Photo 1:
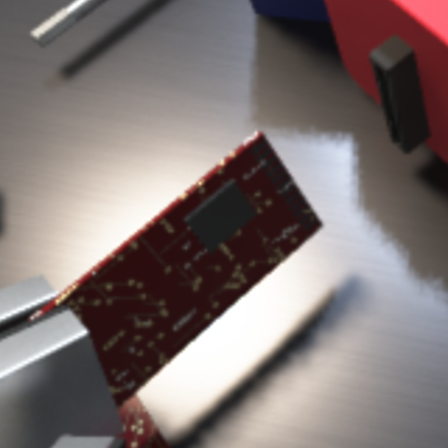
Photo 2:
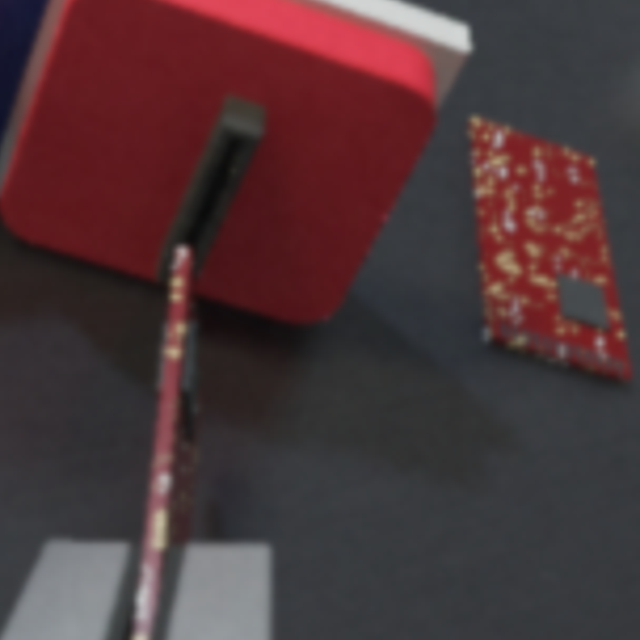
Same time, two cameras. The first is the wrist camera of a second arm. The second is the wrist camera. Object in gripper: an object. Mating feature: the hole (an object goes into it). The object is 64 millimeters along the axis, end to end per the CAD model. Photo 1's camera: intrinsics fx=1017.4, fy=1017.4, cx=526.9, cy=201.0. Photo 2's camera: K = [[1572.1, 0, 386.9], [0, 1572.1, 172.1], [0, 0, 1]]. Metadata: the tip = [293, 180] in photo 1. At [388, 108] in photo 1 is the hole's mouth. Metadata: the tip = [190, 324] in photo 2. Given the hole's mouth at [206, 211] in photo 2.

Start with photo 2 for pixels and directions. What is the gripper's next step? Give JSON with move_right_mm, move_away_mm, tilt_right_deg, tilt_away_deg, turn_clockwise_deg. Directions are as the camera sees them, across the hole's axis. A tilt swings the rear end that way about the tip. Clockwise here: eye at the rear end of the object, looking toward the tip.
{"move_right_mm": -0.2, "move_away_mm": 1.0, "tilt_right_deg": -2, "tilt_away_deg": -1, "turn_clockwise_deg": 22}
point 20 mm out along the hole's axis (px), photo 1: [313, 167]
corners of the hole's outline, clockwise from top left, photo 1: [375, 64], [382, 71], [401, 146], [394, 140]
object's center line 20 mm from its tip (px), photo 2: [179, 440]
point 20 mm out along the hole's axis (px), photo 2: [192, 305]
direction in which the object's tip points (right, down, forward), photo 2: [-0.03, -0.62, 0.79]
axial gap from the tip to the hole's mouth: 24.9 mm
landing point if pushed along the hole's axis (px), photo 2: [208, 205]
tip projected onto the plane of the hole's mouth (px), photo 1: [387, 105]
